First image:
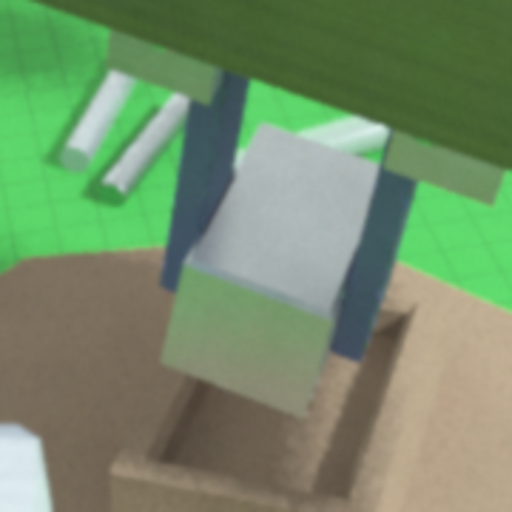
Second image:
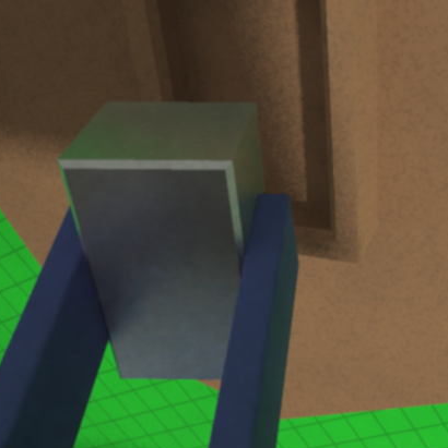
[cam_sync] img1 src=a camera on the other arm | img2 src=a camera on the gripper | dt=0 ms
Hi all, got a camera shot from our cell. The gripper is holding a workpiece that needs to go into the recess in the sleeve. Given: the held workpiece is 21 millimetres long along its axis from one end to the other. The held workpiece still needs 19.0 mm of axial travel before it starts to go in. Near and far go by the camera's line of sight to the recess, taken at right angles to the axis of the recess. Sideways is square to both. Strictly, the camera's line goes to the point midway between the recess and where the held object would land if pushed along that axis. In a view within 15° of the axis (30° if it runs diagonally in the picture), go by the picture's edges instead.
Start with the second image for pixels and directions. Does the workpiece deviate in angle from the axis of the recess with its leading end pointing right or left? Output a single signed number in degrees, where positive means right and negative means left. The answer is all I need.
-10

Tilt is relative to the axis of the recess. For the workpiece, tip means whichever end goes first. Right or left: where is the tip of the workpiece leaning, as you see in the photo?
left

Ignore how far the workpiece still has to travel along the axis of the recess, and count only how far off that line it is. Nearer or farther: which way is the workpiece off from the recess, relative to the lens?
Farther

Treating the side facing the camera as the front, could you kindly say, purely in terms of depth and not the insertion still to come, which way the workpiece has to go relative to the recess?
Toward the front

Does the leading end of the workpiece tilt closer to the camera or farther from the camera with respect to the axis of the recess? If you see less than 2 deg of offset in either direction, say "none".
farther

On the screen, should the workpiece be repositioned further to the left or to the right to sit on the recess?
It should be repositioned further to the left.

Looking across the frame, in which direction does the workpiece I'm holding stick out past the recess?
To the right.

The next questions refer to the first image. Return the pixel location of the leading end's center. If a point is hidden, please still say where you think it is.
[267, 314]

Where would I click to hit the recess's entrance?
[288, 376]

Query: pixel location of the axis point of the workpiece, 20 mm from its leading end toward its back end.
[294, 214]

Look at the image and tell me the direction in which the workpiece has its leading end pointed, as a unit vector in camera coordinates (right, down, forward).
[-0.19, 0.87, 0.46]

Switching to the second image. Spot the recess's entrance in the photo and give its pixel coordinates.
[245, 116]

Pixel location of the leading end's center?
[200, 210]

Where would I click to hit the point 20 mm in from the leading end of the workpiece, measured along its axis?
[169, 282]

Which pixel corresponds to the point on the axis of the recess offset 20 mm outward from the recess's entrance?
[192, 166]

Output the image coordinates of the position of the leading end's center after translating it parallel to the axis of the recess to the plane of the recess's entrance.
[247, 159]

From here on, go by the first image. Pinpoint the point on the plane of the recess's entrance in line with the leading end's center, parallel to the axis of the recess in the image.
[271, 411]

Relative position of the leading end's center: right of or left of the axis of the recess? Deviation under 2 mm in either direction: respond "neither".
left

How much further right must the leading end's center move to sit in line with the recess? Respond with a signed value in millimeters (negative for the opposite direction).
3.0

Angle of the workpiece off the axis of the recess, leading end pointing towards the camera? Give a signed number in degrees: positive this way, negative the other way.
-4

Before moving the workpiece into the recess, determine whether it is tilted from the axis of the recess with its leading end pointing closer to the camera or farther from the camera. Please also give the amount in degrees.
farther, 4 deg
